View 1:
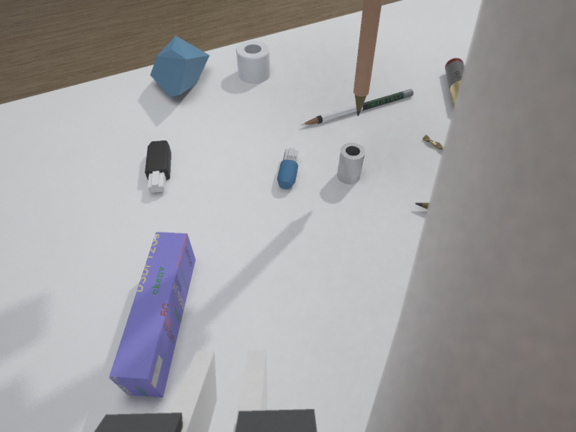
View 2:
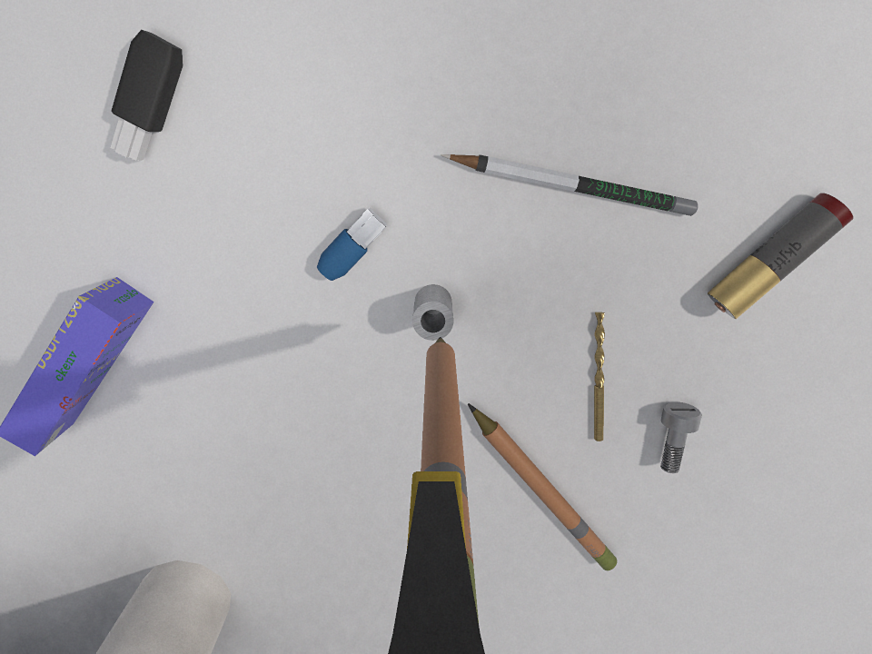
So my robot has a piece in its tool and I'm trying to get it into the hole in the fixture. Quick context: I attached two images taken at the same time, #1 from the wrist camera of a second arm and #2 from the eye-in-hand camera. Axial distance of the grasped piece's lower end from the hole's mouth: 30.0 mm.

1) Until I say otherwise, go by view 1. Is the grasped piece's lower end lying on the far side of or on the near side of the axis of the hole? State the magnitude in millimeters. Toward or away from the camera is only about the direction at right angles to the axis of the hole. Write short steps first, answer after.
View 1: leading end at [358, 115], hole at [352, 150]
View 2: leading end at [440, 338], hole at [433, 321]
Let g be the gap along the axis, d the offset away from view 1's camera, and s the offset to the right in view 1
s ≈ -0.6 mm
In view 1 it looks 25.4 mm out along the axis: 0.74 g + 0.67 d = 25.4
In view 2 it looks 6.8 mm out along the axis: 0.34 g - 0.64 d + 0.69 s = 6.8
Solving: g = 30.1 mm, d = 4.7 mm
Answer: 4.7 mm to the far side

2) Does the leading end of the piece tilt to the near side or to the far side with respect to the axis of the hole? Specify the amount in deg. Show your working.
Leading end at [358, 115]
50 mm back along its center line: [366, 50]
If it were straight, that would be at [369, 51]
The difference has a component of 1.2 px to the far side
At about 0.85 px/mm, that's 1.2 / 0.85 = 1.4 mm
Its back end leans asin(1.4 / 50) = 2° that way, so its leading end points to the near side
Answer: 2° to the near side

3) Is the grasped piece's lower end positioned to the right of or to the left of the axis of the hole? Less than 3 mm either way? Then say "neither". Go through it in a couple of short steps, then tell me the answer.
Leading end at [358, 115], hole at [352, 150]
Gap along the axis ≈ 30.0 mm
Pushed straight in, it lands at [352, 146]
Its miss has a component of 0.8 px left
Scale that way ≈ 1.3 px/mm
Offset = 0.8 / 1.3 = 0.6 mm
Answer: neither

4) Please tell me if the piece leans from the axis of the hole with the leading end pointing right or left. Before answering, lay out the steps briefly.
Leading end at [358, 115]
50 mm back along its center line: [366, 50]
If it were straight, that would be at [369, 51]
The difference has a component of 2.7 px left
At about 1.6 px/mm, that's 2.7 / 1.6 = 1.7 mm
Its back end leans asin(1.7 / 50) = 2° that way, so its leading end points right
Answer: right

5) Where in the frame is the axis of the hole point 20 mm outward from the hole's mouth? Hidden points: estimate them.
[356, 130]

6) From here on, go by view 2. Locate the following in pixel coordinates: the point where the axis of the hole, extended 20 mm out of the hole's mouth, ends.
[432, 337]

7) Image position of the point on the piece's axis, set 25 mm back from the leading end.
[440, 360]

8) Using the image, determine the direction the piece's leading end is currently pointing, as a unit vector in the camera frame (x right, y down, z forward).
[0.00, -0.33, 0.94]

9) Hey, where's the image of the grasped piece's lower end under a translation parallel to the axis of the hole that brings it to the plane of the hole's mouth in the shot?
[439, 313]
